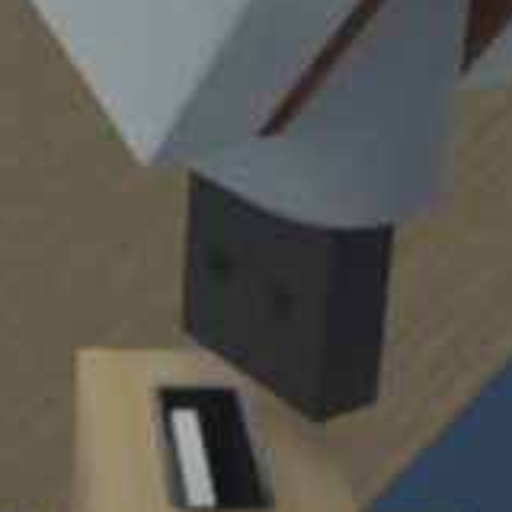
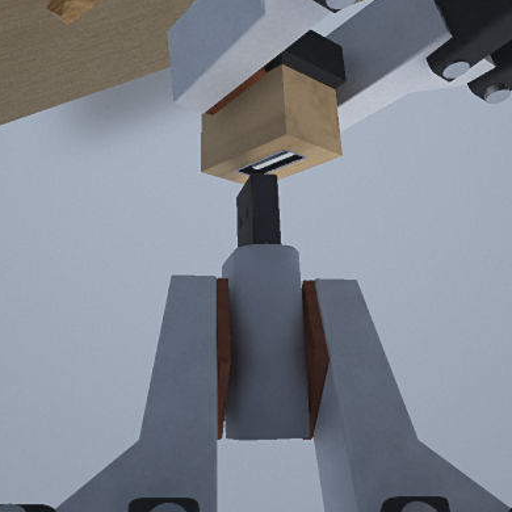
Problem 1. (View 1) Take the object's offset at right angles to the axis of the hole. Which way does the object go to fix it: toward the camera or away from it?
Toward the camera, 0.8 mm.
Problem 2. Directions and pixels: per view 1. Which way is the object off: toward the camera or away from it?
Away from the camera, 0.8 mm.
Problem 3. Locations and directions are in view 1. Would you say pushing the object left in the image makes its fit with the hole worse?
No
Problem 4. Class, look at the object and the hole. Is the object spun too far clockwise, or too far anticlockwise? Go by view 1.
anticlockwise
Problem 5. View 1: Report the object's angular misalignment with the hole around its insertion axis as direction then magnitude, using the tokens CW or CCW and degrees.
CCW 30
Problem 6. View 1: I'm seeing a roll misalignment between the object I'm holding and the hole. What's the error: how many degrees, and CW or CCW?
30° CCW
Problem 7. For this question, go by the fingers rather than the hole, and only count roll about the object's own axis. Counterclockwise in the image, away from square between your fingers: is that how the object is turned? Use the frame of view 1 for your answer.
No
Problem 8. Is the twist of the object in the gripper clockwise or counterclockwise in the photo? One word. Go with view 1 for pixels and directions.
clockwise
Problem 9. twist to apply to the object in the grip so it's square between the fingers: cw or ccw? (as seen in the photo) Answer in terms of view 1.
ccw
